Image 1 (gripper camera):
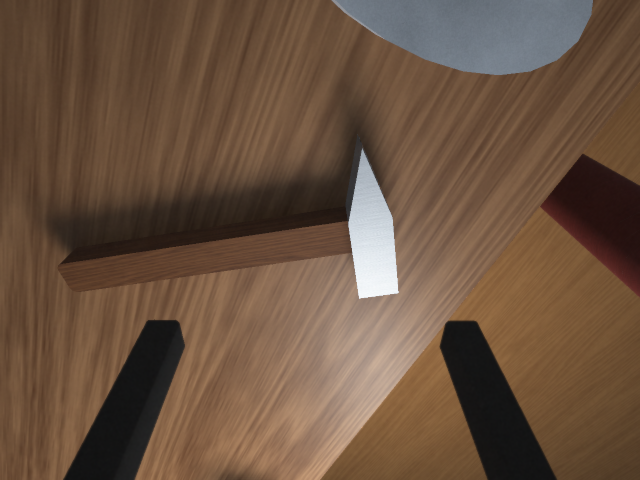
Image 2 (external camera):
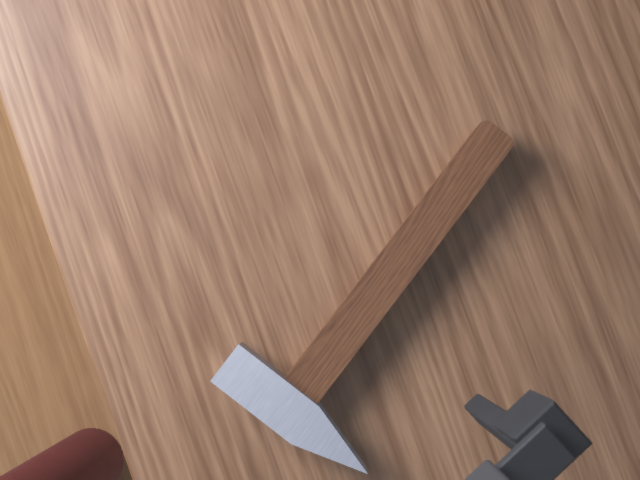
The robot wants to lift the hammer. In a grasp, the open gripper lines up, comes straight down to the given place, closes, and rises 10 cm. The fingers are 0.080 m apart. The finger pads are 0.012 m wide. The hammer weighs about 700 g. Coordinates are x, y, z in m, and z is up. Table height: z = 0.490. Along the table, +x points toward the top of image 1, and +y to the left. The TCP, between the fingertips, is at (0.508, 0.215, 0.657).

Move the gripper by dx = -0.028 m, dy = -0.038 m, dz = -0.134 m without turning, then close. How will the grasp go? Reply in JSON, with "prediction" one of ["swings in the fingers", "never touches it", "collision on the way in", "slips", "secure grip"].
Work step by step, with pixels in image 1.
Open fingertips: (310, 211) and (433, 212)
Their height above the table: 0.033 m
Way in: clear.
Between the pads: nothing. They close 0.003 m short of it.
Answer: {"prediction": "never touches it"}
